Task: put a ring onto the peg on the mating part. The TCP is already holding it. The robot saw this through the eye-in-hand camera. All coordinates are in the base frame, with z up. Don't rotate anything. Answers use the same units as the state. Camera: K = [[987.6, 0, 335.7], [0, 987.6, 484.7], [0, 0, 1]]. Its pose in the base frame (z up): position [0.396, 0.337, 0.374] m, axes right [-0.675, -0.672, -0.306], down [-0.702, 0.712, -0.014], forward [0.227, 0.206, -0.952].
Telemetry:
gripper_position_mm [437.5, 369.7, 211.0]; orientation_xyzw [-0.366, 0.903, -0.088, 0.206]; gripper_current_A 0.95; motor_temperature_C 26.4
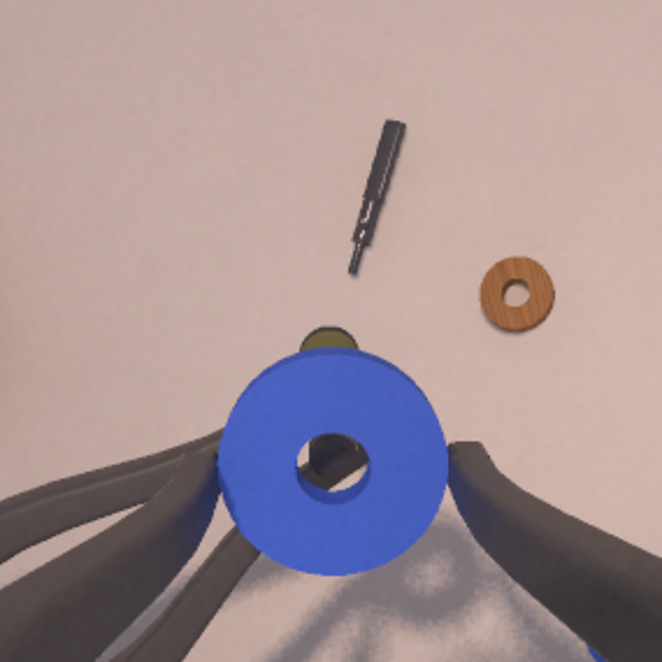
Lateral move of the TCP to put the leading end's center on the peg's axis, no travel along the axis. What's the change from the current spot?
[-2.1, 2.3, -1.1]
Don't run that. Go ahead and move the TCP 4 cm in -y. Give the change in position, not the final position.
[0.0, -40.0, 0.0]
